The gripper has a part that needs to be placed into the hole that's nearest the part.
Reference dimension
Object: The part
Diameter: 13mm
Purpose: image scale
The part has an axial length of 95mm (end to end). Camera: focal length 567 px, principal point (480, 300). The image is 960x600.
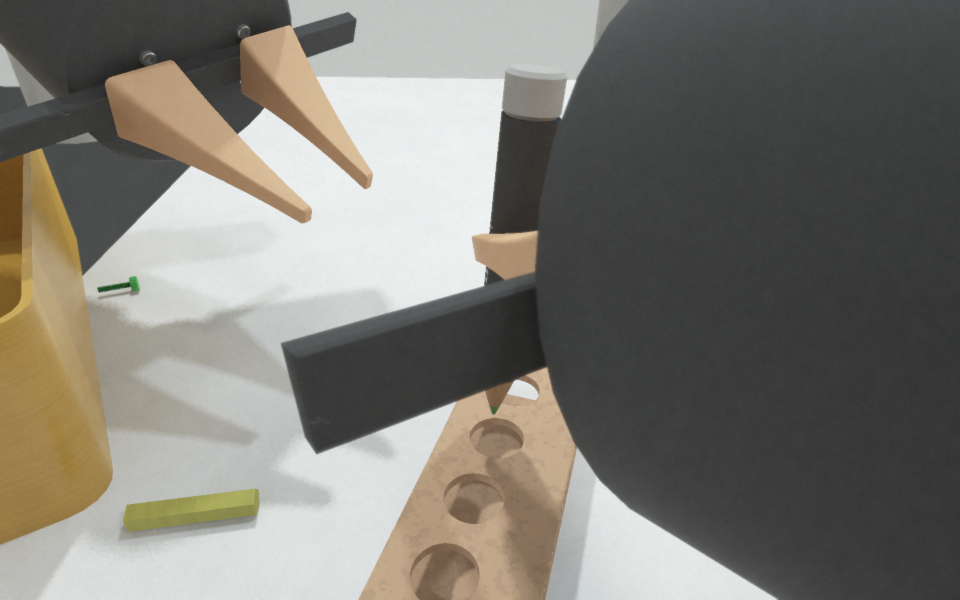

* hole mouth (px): (496, 437)
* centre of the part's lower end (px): (493, 412)
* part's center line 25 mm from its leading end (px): (502, 343)
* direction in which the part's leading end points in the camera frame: [-0.08, 0.86, 0.51]
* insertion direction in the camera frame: [-0.03, 0.84, 0.53]
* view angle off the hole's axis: 44°
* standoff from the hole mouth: 7.6 mm
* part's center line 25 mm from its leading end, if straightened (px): (497, 344)
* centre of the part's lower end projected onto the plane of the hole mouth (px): (492, 431)
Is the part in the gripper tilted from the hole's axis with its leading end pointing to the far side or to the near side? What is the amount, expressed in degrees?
near side, 2°
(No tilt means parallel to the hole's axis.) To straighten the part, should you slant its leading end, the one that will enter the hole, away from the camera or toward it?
away
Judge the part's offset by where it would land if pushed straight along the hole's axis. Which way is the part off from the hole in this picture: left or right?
left
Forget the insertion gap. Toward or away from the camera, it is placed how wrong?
Too far away from the camera
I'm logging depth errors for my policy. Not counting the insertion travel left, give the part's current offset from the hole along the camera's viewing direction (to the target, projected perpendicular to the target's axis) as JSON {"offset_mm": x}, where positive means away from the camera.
{"offset_mm": 2.2}
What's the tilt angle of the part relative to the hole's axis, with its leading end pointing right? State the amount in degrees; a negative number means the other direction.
-3
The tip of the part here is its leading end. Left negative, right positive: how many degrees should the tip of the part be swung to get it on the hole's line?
3°
